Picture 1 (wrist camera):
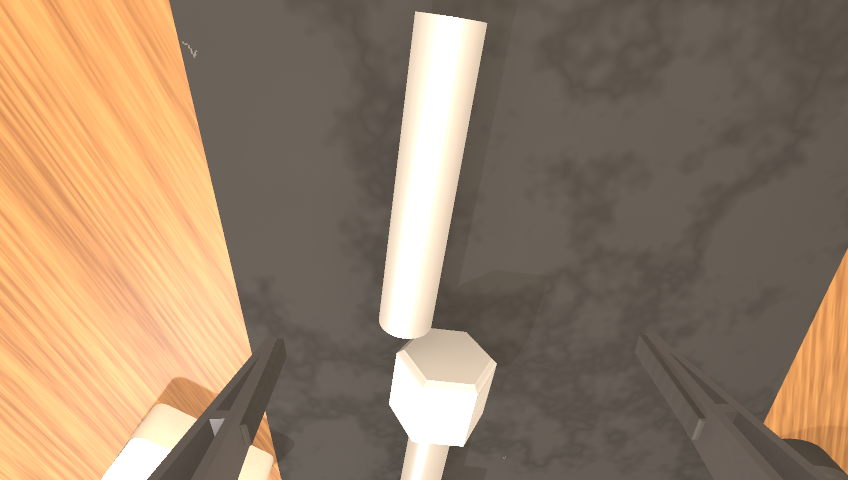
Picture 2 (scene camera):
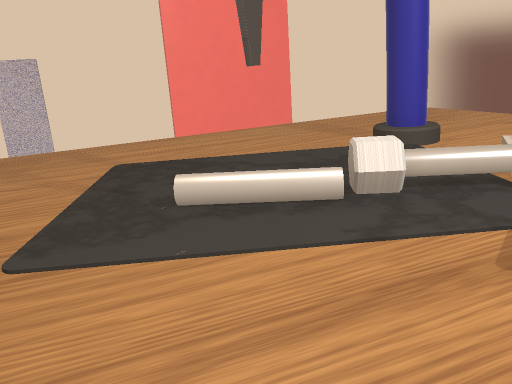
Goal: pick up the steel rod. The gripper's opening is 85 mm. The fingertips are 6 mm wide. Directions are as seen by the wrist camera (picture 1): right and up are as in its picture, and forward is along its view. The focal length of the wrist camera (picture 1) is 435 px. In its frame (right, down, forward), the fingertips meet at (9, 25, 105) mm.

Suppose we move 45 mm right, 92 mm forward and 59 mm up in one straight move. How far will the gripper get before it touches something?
About 94 mm

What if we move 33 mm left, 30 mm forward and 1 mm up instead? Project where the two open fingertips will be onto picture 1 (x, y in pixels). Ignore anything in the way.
(208, 320) and (482, 317)
